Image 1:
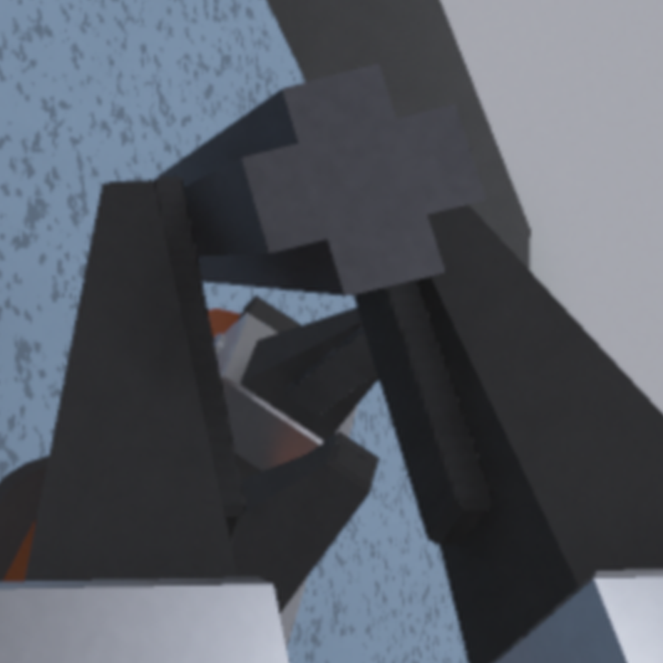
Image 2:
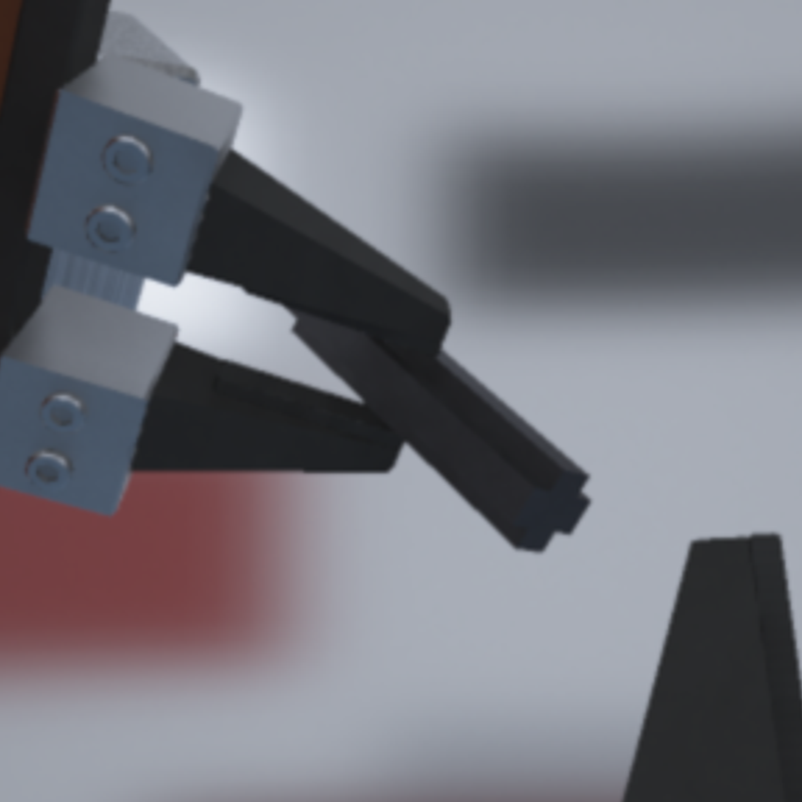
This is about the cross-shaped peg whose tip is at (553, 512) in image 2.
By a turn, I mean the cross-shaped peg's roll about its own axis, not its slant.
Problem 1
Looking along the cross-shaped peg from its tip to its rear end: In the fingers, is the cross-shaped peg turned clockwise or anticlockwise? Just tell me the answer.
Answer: Clockwise
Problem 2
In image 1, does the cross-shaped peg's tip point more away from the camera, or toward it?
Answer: Away
